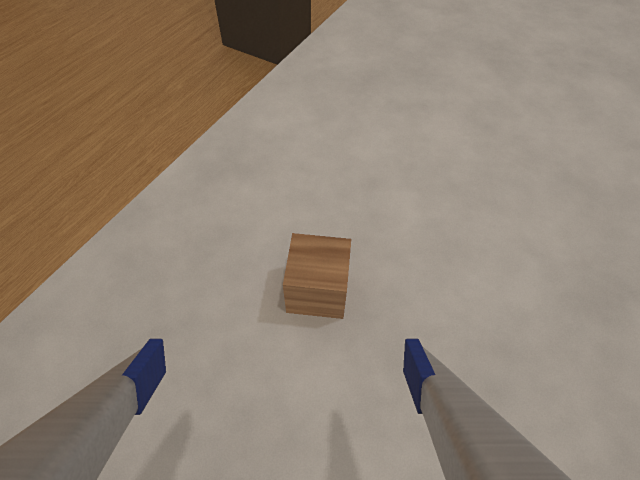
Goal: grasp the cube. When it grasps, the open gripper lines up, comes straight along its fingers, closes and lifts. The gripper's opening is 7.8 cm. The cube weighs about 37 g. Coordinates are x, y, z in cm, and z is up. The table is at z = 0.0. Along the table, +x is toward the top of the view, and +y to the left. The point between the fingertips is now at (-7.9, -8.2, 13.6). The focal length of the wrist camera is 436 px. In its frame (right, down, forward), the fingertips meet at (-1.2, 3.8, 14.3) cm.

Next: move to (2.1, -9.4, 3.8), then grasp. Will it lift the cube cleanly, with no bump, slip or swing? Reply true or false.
true

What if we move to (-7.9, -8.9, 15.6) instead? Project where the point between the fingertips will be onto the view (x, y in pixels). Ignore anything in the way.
(306, 330)

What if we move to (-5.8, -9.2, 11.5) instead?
(315, 323)

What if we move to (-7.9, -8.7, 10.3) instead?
(302, 385)
